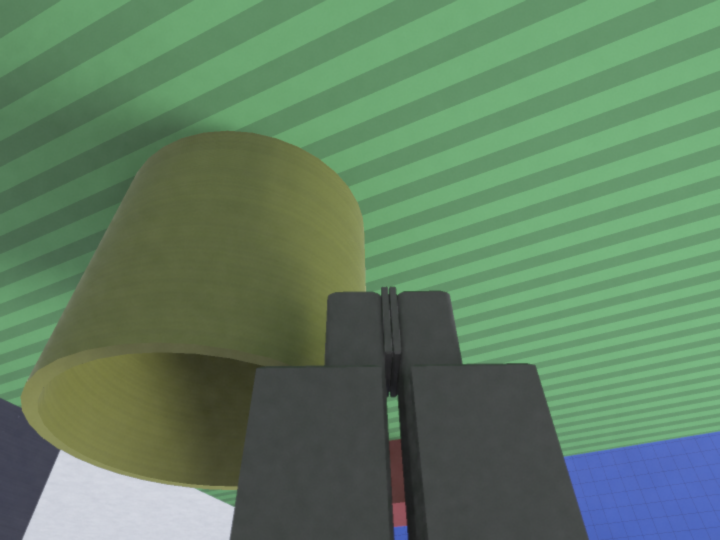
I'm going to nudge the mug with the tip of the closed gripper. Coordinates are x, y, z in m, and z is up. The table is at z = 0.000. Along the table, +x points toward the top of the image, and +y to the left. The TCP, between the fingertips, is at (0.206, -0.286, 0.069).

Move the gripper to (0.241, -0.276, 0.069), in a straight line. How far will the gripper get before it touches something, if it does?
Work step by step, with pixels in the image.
Path of the gripper's tip: (387, 311) to (337, 179)
Height above the table: 0.069 m to 0.069 m
Nothing is in the way.
Answer: All the way

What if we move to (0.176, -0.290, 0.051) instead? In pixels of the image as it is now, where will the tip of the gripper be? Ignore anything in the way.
(395, 325)

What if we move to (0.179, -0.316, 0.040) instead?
(477, 288)

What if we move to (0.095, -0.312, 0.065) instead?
(441, 475)
